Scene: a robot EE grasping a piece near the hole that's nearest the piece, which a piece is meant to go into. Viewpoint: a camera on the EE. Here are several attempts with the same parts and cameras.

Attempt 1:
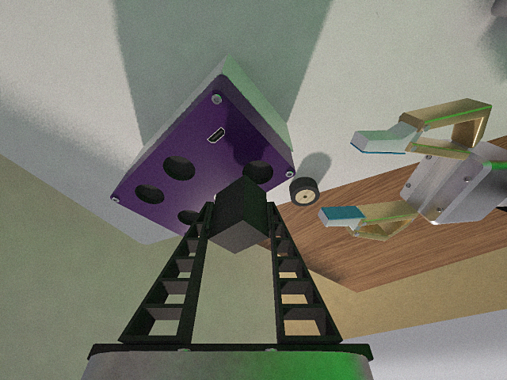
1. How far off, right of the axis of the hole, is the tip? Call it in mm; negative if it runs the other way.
-13.6
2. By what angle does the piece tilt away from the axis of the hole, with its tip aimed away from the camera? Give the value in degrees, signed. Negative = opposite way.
0
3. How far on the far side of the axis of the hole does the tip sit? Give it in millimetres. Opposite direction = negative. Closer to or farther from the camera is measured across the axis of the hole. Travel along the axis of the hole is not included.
7.3
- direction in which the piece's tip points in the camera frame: [0.00, -0.69, 0.72]
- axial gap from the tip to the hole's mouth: 10.9 mm

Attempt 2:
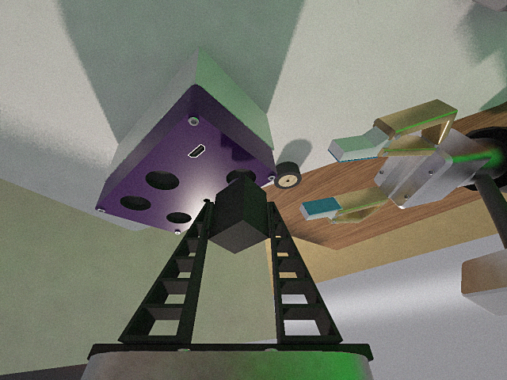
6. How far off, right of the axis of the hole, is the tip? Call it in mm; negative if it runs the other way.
-0.3
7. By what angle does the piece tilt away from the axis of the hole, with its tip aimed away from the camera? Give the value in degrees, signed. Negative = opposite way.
11
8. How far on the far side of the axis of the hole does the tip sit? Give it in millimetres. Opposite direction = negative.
-2.2
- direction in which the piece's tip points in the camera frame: [0.00, -0.69, 0.72]
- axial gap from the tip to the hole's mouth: 11.5 mm

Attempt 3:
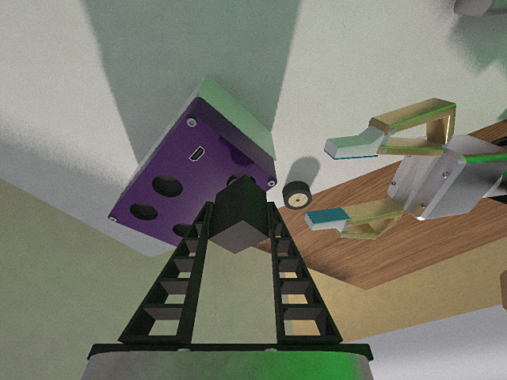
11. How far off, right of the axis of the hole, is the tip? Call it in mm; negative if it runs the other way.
0.1
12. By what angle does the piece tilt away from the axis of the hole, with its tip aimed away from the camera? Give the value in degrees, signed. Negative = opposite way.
-1
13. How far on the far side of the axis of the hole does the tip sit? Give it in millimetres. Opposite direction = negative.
-6.4
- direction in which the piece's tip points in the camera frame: [0.00, -0.69, 0.72]
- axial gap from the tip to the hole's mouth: 11.1 mm

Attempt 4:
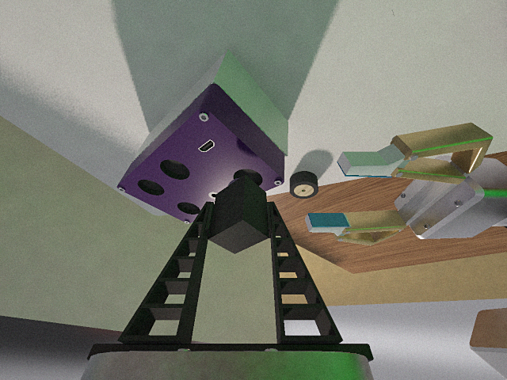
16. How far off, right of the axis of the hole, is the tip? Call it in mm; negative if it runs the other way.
-4.2
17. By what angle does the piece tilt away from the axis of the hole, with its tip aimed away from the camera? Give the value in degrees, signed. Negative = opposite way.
10
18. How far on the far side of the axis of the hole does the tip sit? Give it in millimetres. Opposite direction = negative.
-4.0
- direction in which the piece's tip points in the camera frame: [0.00, -0.69, 0.72]
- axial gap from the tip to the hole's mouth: 13.8 mm
